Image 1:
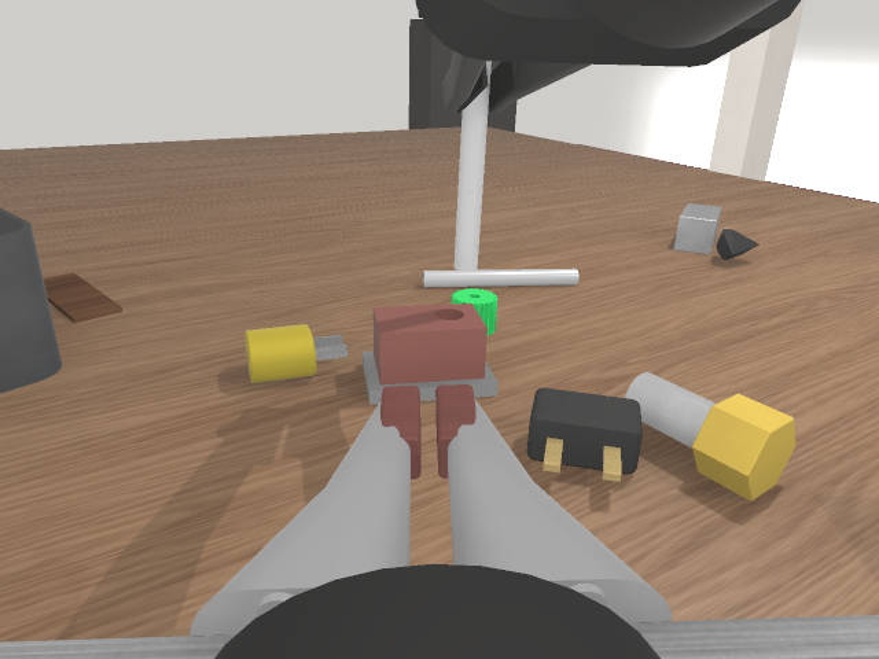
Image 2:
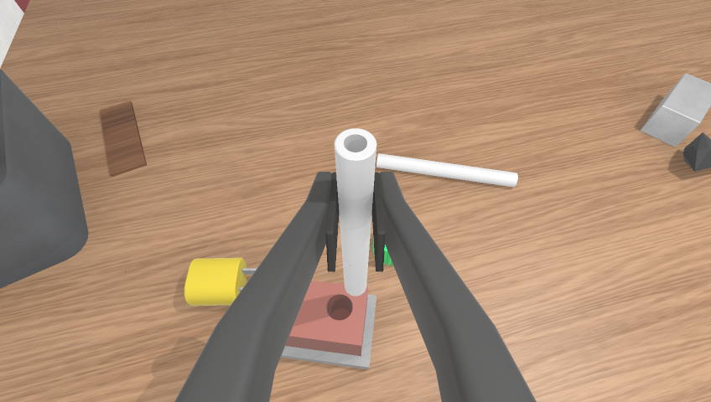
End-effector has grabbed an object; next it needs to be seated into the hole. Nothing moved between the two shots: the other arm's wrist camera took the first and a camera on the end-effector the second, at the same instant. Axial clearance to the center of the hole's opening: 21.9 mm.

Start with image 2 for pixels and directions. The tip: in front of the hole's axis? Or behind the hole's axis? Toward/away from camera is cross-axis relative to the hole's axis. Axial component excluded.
Behind
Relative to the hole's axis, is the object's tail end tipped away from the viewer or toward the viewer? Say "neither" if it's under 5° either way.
neither
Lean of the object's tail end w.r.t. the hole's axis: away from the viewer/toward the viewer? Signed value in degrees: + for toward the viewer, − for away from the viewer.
+1
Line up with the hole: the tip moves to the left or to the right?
Left
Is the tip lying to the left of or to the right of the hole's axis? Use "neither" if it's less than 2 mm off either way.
Right
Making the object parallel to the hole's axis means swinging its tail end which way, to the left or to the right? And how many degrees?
0°
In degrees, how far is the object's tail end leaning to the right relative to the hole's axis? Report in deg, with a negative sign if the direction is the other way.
0
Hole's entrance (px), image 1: [449, 314]
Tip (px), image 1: [465, 267]
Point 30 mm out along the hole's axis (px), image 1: [451, 255]
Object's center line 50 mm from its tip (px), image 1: [472, 163]
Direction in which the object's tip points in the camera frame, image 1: [-0.04, 0.91, 0.42]
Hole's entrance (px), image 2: [339, 307]
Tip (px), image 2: [355, 285]
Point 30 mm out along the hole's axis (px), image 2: [336, 287]
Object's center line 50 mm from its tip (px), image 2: [355, 241]
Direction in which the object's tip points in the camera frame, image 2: [0.00, 0.54, 0.84]
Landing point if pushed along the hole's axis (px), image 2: [355, 299]
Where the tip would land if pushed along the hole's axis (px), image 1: [463, 309]
